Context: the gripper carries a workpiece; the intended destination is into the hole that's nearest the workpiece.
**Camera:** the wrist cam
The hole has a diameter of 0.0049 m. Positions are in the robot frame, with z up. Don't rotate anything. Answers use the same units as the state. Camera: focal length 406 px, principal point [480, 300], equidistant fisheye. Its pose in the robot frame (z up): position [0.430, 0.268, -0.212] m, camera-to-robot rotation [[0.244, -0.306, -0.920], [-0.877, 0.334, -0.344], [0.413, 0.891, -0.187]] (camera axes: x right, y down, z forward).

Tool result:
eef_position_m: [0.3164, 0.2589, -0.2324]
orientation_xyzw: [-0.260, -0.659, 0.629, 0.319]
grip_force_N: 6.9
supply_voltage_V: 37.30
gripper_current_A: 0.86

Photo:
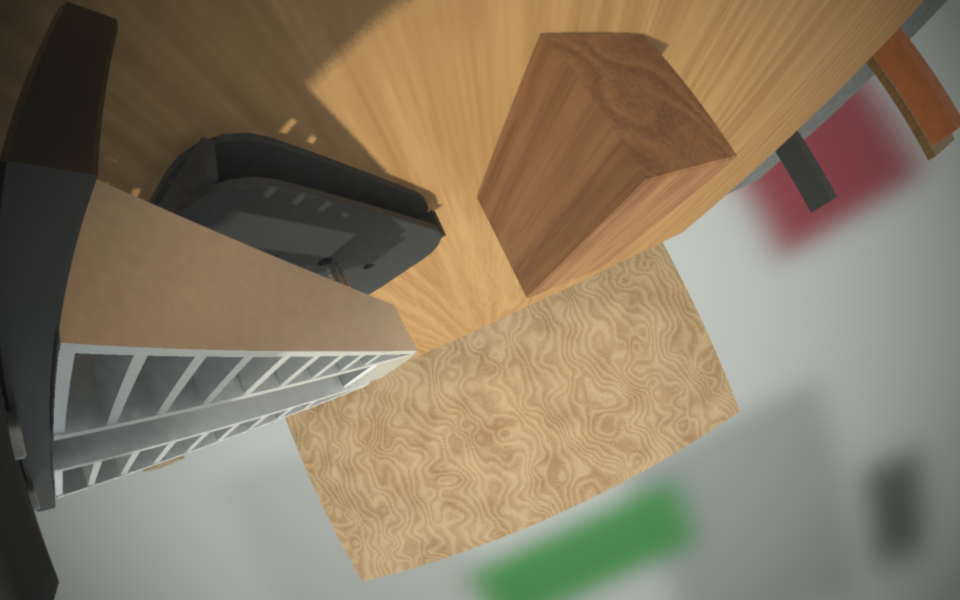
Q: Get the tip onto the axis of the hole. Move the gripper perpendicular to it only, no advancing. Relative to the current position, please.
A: [-0.0001, 0.0017, 0.0000]
